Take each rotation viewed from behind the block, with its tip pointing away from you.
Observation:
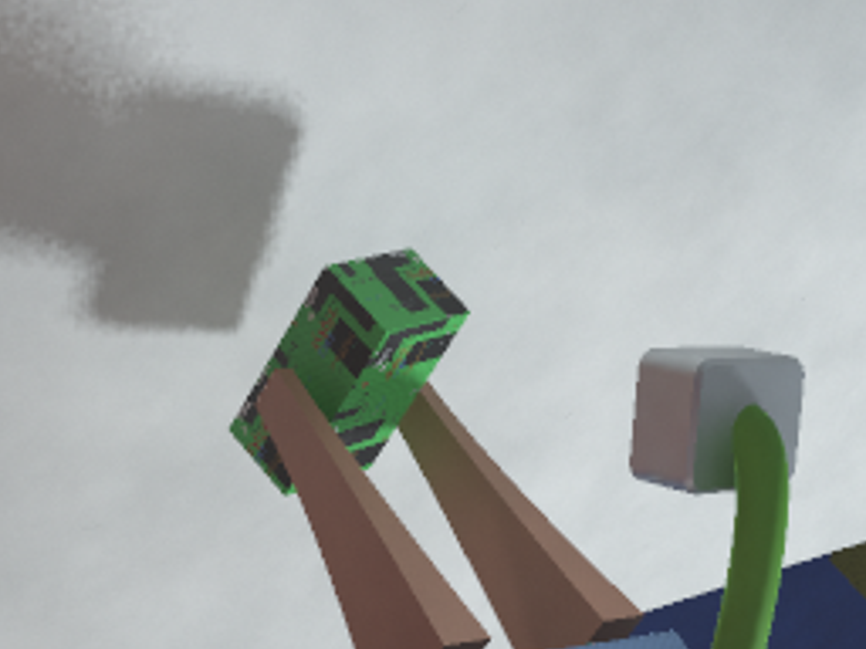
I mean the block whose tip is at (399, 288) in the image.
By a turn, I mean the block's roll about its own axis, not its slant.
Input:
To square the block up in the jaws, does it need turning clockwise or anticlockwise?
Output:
Anticlockwise

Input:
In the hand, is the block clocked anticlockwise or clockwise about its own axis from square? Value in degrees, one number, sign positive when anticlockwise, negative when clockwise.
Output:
-13
